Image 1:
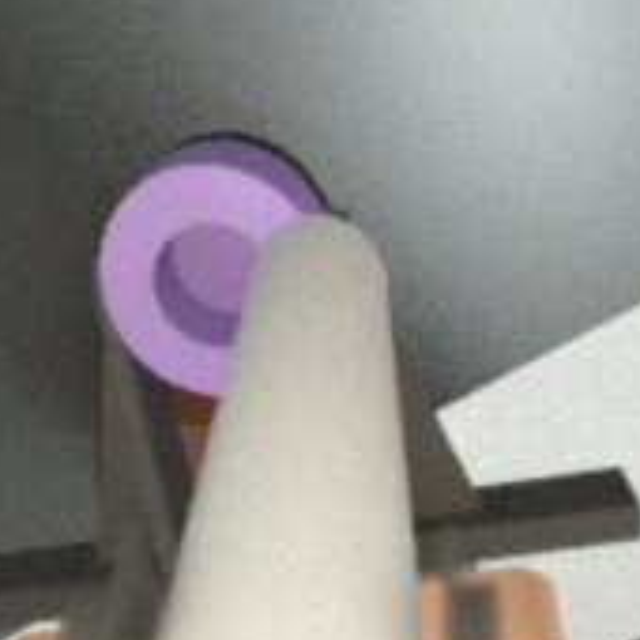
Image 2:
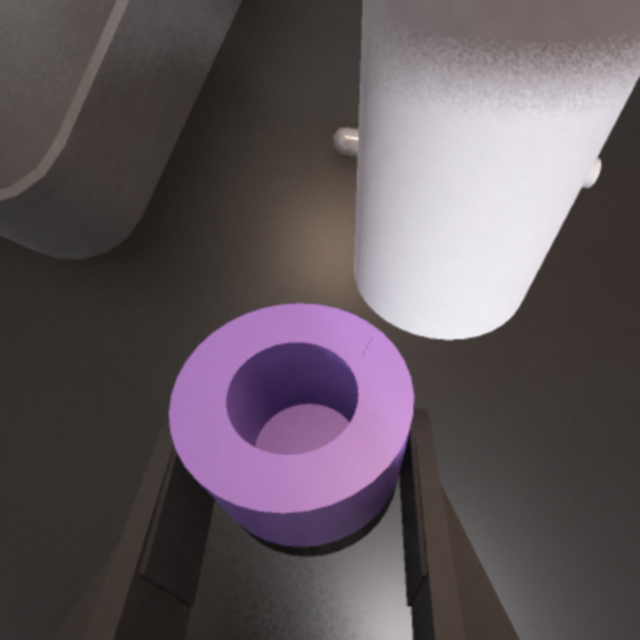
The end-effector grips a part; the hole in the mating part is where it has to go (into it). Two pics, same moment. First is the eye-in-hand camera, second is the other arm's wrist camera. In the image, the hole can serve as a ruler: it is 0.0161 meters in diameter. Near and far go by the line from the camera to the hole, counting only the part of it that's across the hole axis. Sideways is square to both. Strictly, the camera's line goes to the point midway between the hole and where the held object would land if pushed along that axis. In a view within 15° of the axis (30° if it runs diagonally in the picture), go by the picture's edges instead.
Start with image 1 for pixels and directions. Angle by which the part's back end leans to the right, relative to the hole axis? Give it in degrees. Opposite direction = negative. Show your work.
Tip at [319, 284]
50 mm back along its center line: [306, 462]
If it were straight, that would be at [284, 464]
The difference has a component of 20.3 px to the right
At about 12.72 px/mm, that's 20.3 / 12.72 = 1.6 mm
Its back end leans asin(1.6 / 50) = 2° that way, so its tip points to the left
Answer: +2
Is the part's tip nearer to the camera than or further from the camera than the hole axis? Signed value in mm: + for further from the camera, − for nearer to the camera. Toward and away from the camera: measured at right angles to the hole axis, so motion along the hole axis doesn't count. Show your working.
Image 1: tip at [319, 284], hole at [215, 287]
Image 2: tip at [439, 271], hole at [292, 394]
Let g be the gap along the axis, d the offset away from image 1's camera, and s the offset to the right in image 1
s ≈ 11.6 mm
In image 1 it looks -6.0 mm out along the axis: 0.31 g + 0.94 d - 0.11 s = -6.0
In image 2 it looks 7.6 mm out along the axis: 0.55 g - 0.56 d - 0.62 s = 7.6
Solving: g = 16.3 mm, d = -10.4 mm
Answer: -10.4
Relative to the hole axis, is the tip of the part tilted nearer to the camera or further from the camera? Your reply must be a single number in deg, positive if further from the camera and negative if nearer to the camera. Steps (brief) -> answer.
If it were straight, the part would be seen about 16° from end-on
It's seen about 16° from end-on
Its back end leans 16 - 16 = 0°
Answer: 0
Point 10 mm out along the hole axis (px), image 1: [204, 310]
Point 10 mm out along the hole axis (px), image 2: [278, 341]
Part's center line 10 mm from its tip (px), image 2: [469, 157]
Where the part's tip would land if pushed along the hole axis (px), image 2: [416, 375]
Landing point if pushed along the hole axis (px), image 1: [326, 247]
